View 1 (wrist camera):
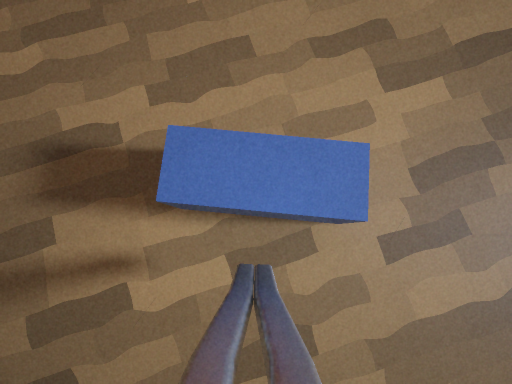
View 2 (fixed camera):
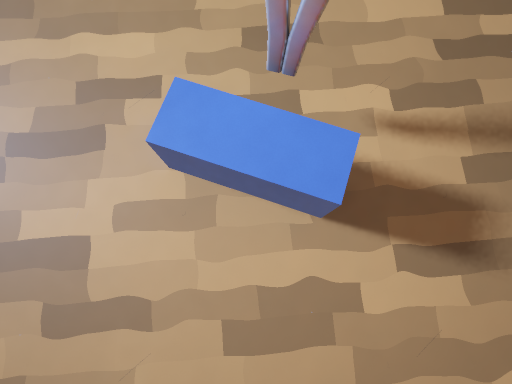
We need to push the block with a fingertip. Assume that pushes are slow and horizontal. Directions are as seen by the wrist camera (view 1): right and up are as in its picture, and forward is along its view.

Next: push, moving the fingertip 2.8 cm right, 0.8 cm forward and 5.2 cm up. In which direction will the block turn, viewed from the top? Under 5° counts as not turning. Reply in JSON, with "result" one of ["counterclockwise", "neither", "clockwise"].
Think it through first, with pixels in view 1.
The push goes from (254, 272) to (305, 175).
In view 1, it goes mostly up.
The center of mass is at (263, 180). Projected to the push's height, it's at (264, 175).
The push's line passes right of the center of mass.
Pushing up, right of the center of mass, turns it counterclockwise.
Answer: {"result": "counterclockwise"}
